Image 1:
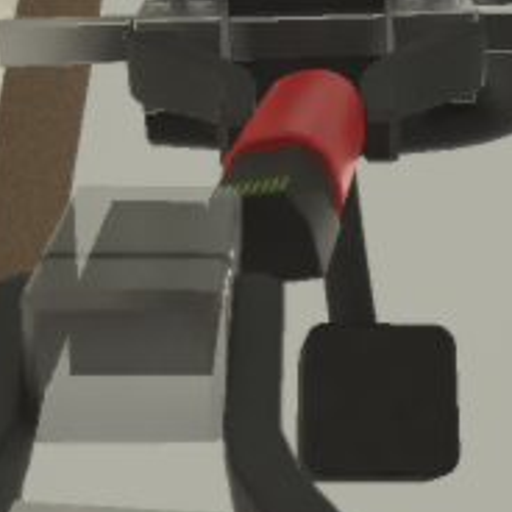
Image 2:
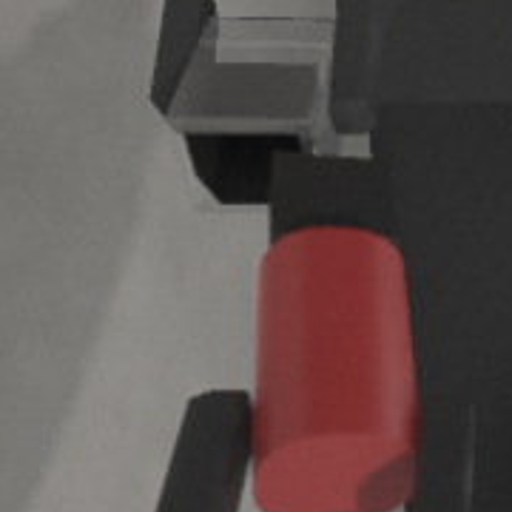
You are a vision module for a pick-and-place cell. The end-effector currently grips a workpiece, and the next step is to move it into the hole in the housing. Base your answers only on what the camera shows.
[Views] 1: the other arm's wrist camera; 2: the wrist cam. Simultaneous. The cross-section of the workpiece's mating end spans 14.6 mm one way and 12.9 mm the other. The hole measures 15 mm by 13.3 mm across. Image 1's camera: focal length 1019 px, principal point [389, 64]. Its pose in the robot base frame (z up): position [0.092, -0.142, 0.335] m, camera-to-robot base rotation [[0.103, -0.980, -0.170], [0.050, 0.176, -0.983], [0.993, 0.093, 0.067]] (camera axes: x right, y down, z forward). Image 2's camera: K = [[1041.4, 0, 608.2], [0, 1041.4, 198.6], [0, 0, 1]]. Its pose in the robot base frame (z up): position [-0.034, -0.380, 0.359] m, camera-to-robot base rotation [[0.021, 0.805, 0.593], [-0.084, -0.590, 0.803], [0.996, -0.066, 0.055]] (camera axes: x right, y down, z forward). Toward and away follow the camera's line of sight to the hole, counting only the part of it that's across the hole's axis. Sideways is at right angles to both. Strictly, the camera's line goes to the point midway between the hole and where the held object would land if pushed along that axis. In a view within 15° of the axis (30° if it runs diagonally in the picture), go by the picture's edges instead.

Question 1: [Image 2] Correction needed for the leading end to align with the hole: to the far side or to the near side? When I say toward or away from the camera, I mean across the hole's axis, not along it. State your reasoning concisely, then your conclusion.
Image 2: leading end at [327, 190], hole at [249, 169]
Image 1: leading end at [258, 241], hole at [159, 251]
Let g be the gap along the axis, d the offset away from image 2's camera, and s the offset to the right in image 2
s ≈ 10.4 mm
In image 2 it looks -0.1 mm out along the axis: 0.7 g + 0.71 d - 0.03 s = -0.1
In image 1 it looks 11.5 mm across the axis (right is positive): -0.56 d + 0.83 s = 11.5
Solving: g = 5.5 mm, d = -5.1 mm
So: far side

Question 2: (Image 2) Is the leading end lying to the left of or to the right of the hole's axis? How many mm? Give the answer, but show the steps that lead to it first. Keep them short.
Leading end at [327, 190], hole at [249, 169]
Gap along the axis ≈ 5.6 mm
Pushed straight in, it lands at [333, 162]
Its miss has a component of 79.5 px right
Scale that way ≈ 7.66 px/mm
Offset = 79.5 / 7.66 = 10.4 mm
So: 10.4 mm right

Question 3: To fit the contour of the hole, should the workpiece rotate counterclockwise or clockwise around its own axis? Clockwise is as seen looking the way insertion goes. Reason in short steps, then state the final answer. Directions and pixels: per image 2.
Across its leading end, its midline runs from [269, 187] to [383, 193]
Matched to the hole, that would run from [270, 196] to [383, 184]
So it's rolled about 13° clockwise
So: counterclockwise

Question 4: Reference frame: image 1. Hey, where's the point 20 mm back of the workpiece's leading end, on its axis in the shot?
[287, 177]

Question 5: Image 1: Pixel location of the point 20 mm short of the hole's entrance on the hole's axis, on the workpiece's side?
[178, 181]

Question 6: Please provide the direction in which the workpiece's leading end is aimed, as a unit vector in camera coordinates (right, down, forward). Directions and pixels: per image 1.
[-0.09, 0.30, -0.95]

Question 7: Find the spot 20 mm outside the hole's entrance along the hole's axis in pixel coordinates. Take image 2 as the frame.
[216, 279]

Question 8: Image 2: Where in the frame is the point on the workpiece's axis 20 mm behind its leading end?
[331, 304]

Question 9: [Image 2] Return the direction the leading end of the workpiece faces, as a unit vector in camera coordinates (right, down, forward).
[-0.21, -0.69, 0.70]

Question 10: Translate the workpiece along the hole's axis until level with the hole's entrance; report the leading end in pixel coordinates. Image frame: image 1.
[256, 263]
